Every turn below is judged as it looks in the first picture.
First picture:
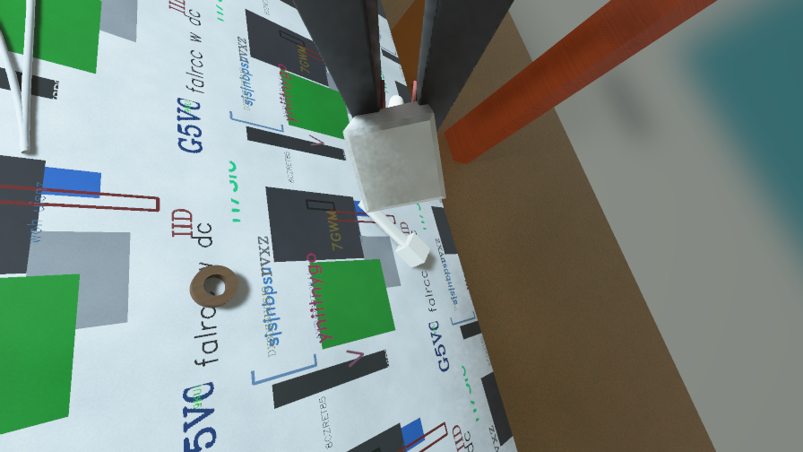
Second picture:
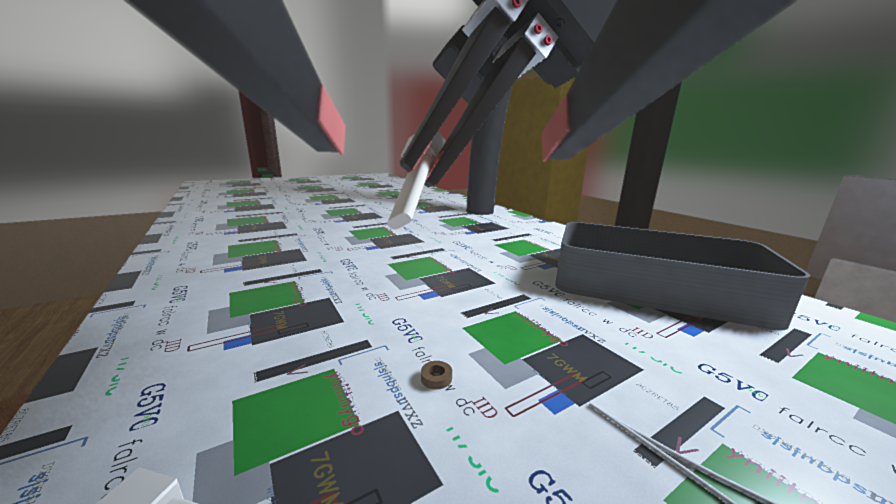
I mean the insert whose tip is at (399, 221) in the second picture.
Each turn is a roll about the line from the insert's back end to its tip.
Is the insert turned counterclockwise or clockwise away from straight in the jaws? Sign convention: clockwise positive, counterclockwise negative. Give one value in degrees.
-13
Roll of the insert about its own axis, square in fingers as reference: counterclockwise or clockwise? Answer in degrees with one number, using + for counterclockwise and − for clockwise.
13
